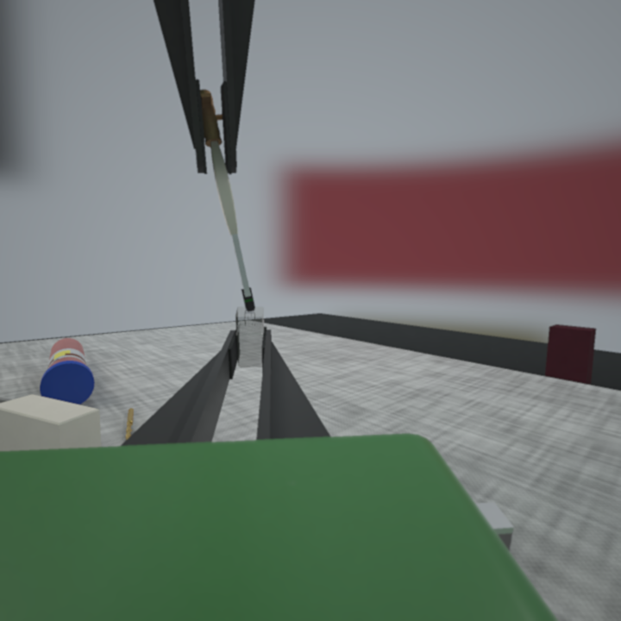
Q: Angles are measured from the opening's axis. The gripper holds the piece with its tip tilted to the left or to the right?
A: The tip is tilted to the right.
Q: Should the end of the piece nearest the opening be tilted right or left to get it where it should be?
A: left
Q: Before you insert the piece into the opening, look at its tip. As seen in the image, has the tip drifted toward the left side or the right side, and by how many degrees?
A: The right side, 10 degrees
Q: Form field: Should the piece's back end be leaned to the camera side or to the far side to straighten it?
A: The back end should be leaned 16° to the camera side.
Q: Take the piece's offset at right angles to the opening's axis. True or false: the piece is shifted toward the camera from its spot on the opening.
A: True
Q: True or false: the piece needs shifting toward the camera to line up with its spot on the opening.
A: False
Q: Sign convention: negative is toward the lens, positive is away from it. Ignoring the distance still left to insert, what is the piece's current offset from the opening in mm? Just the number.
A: -6
